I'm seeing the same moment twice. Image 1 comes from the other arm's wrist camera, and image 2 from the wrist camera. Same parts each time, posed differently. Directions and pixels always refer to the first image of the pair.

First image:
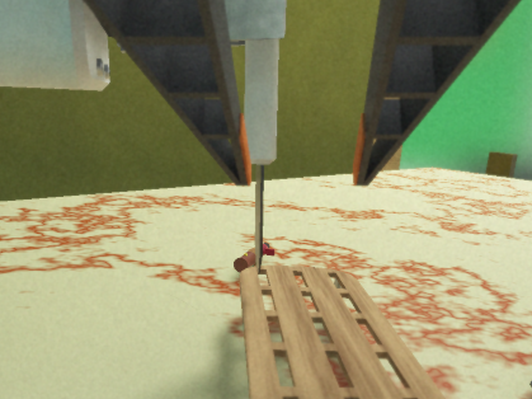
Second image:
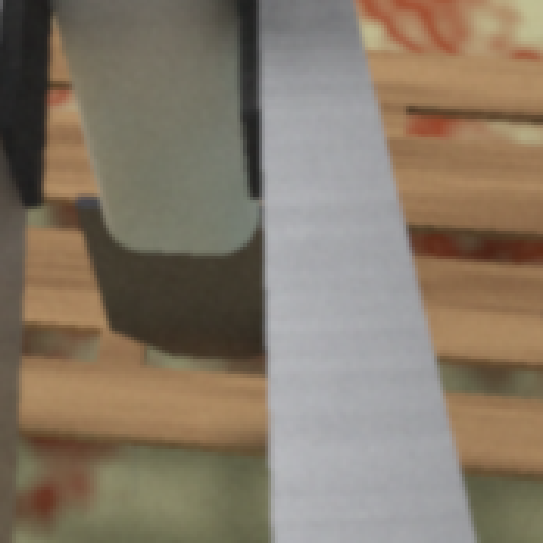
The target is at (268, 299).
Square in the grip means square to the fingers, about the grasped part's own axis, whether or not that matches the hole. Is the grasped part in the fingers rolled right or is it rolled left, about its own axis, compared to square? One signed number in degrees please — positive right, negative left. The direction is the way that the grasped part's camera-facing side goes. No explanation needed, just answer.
-5.5
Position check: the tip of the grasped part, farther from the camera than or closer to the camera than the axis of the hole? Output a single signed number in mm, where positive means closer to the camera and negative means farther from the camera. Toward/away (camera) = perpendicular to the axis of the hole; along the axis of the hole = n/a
-2.6
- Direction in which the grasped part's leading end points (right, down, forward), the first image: [-0.04, 0.94, 0.34]

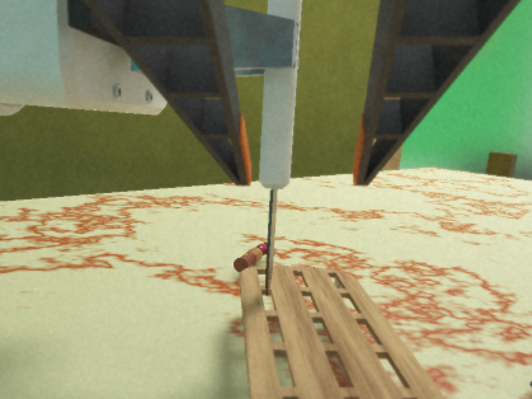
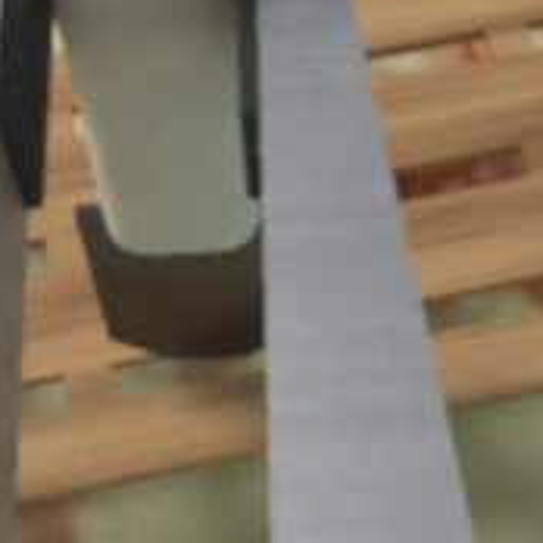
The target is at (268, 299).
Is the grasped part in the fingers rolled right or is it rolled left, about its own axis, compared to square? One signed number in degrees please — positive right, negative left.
0.2
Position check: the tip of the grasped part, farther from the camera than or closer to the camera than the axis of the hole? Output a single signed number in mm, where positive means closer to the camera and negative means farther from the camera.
-1.0
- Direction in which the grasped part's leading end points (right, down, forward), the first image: [-0.07, 0.95, 0.30]

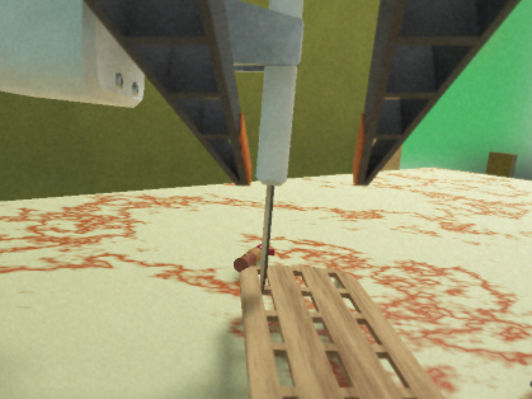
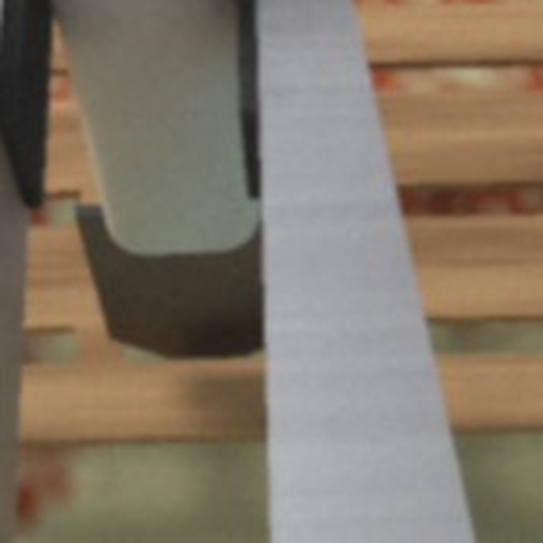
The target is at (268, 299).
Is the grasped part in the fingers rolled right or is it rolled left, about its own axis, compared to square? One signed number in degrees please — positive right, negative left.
0.0
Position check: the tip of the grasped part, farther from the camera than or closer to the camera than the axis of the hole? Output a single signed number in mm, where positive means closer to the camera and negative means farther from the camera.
-1.8
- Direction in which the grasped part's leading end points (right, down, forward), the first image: [-0.10, 0.95, 0.28]

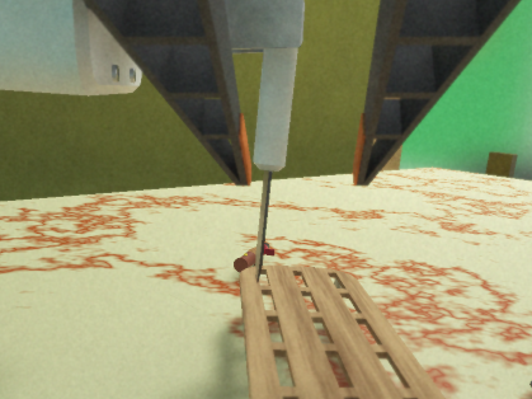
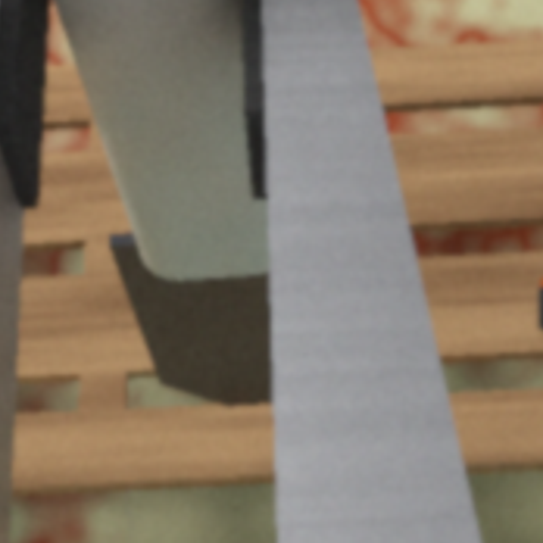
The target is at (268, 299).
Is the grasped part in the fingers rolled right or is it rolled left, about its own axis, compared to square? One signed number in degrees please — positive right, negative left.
-0.1
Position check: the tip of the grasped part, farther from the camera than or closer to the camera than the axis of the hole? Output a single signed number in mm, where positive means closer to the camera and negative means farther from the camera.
4.9
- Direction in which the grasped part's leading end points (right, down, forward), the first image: [-0.12, 0.95, 0.27]

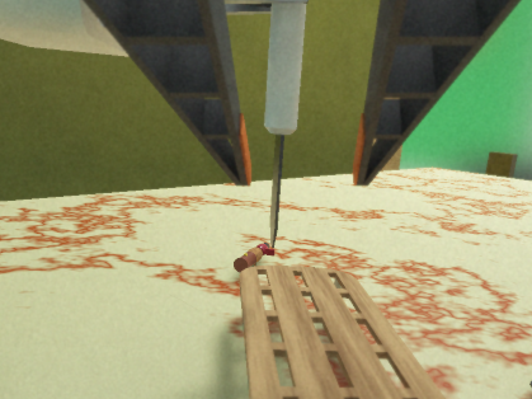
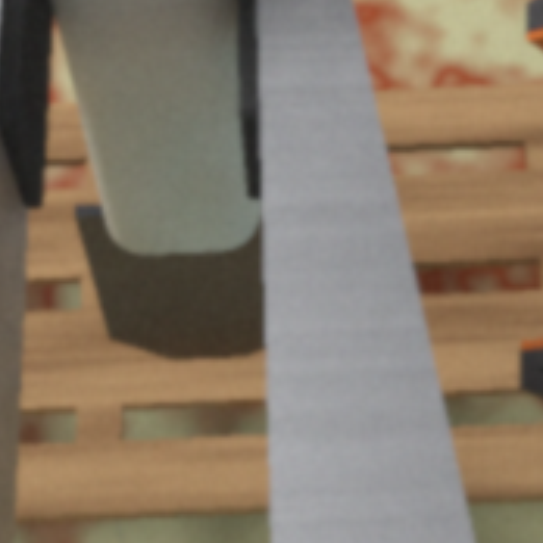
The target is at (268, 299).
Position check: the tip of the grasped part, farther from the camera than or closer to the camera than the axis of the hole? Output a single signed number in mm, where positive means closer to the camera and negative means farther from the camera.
0.0
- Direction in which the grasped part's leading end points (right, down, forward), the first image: [-0.08, 0.94, 0.33]

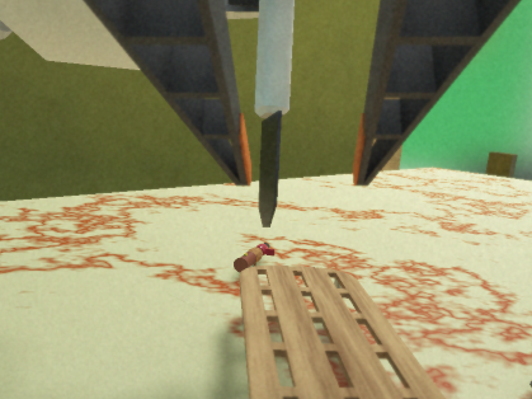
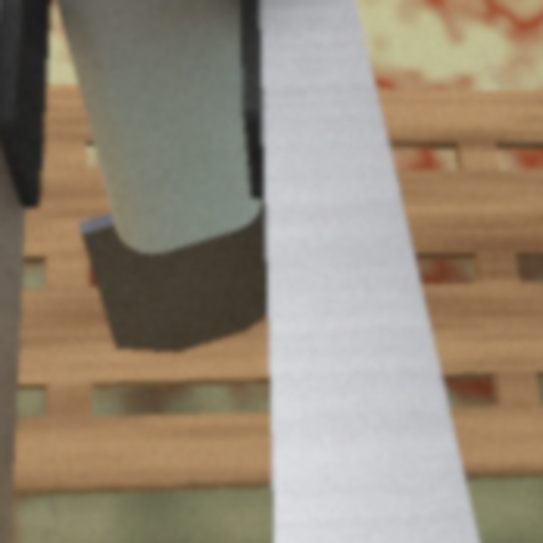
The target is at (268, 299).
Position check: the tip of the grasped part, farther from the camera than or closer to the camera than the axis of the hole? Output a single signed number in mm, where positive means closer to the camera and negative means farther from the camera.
-1.7
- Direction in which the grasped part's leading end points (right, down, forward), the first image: [-0.05, 0.99, 0.10]
